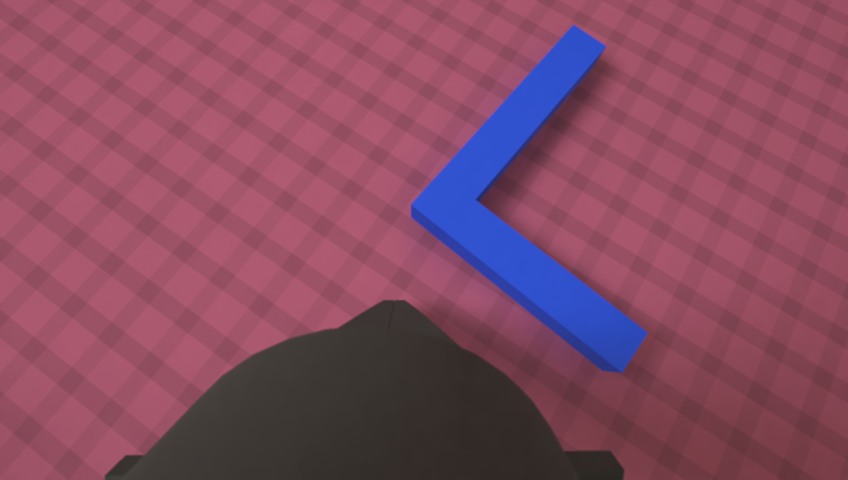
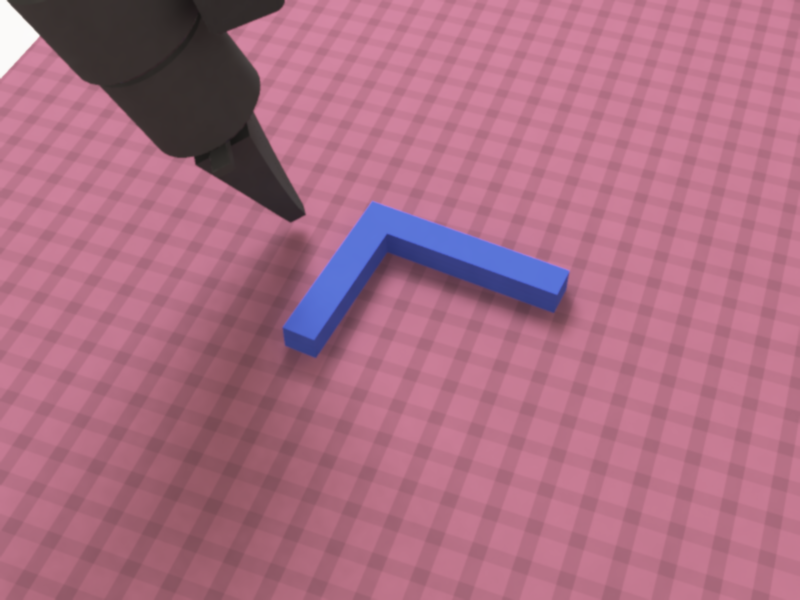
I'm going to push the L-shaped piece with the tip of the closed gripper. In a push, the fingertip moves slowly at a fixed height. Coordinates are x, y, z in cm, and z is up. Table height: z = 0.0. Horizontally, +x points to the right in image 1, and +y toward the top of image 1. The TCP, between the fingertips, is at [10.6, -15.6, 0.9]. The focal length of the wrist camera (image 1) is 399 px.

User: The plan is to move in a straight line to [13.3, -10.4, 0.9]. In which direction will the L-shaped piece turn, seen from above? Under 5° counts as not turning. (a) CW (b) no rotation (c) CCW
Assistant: a

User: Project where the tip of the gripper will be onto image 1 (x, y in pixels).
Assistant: [455, 196]
